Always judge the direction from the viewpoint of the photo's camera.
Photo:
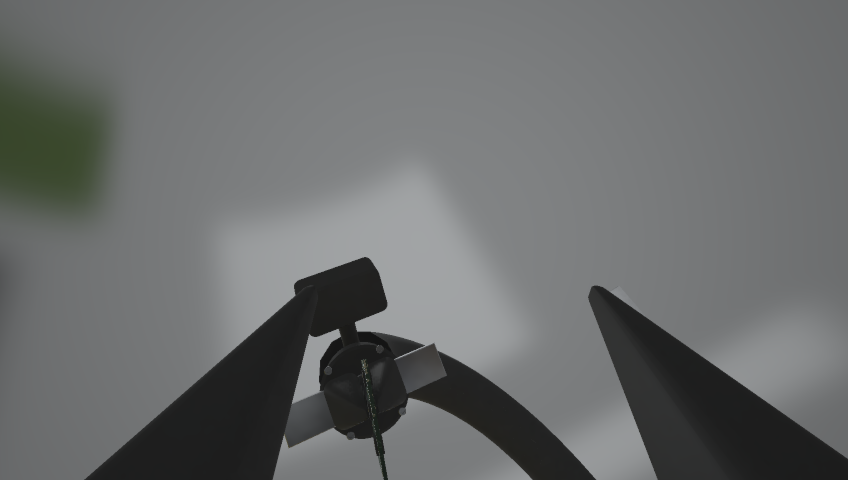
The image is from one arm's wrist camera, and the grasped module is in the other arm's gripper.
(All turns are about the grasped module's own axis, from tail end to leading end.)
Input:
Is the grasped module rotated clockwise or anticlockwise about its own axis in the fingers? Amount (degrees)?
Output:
clockwise, 10 degrees
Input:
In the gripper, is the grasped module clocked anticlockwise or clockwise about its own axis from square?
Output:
clockwise
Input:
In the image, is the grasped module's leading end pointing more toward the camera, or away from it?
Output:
toward
